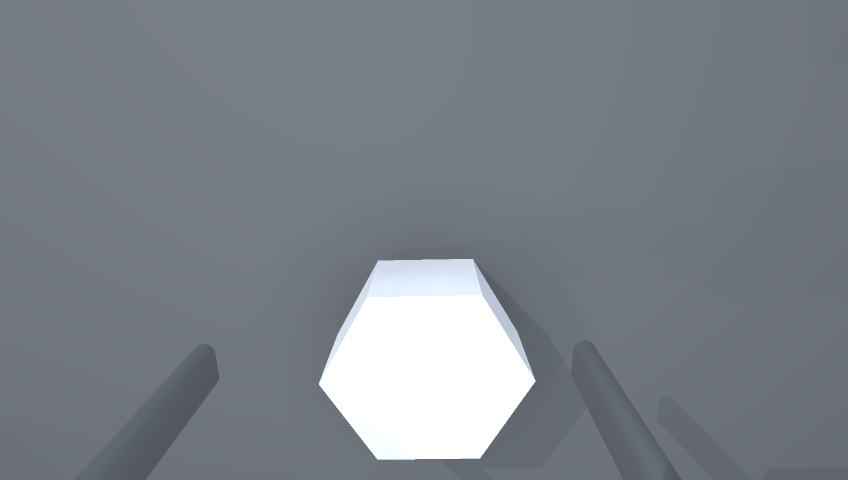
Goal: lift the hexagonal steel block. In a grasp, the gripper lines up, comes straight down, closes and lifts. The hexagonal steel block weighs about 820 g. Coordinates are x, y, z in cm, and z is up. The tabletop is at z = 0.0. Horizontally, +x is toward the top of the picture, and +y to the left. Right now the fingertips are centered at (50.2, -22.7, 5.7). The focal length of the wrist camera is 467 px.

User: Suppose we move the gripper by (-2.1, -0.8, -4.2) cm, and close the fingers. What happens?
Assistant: It's held firmly, and lifts cleanly.

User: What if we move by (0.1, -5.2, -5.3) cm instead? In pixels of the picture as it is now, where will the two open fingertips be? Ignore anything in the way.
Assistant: (420, 282) and (672, 279)

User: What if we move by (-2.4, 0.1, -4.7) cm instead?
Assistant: (279, 350) and (526, 348)

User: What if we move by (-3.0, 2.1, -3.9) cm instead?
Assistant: (217, 376) and (473, 374)
